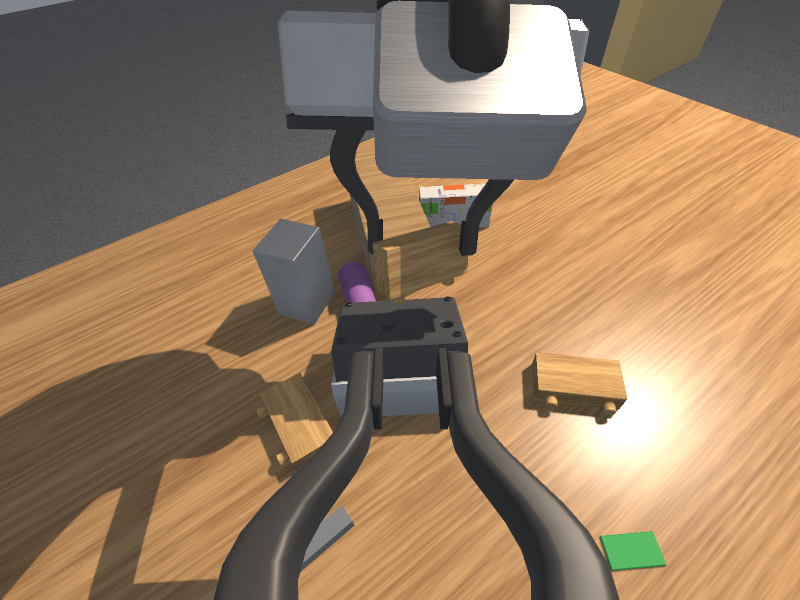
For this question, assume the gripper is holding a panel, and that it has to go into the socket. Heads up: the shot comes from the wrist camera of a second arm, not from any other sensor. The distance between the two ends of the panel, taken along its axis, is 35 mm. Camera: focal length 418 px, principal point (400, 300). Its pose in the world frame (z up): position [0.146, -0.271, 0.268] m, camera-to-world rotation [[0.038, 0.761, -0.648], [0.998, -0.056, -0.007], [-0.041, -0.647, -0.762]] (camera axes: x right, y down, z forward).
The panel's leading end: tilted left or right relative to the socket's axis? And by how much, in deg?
right, 0.1 degrees
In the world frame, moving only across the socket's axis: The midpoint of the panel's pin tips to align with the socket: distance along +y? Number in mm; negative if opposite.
-4.7
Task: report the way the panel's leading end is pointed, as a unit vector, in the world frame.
[0.36, 0.00, -0.93]
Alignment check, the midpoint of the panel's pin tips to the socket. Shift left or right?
left
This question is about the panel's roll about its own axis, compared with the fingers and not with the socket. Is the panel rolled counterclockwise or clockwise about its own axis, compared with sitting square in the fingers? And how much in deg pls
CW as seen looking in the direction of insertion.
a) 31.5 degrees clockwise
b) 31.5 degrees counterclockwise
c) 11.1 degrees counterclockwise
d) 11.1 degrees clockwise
b
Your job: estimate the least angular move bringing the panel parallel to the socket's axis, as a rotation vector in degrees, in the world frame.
[0, -2, 0]
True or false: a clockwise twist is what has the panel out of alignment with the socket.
False
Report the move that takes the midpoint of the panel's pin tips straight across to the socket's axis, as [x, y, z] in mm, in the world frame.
[0.8, -4.7, 0.3]
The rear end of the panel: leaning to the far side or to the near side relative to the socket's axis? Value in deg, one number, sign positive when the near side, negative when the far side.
1.6
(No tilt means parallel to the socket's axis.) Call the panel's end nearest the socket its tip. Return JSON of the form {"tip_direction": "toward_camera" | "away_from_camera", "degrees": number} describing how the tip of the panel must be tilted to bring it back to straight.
{"tip_direction": "toward_camera", "degrees": 1.6}
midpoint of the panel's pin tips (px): (423, 292)
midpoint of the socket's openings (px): (417, 325)
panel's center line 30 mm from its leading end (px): (422, 243)
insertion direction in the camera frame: [0.05, 0.89, 0.45]
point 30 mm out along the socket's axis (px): (415, 279)
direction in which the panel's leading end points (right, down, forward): [0.06, 0.88, 0.48]
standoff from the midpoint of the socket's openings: 21.7 mm
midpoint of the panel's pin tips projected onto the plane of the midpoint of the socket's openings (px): (424, 324)
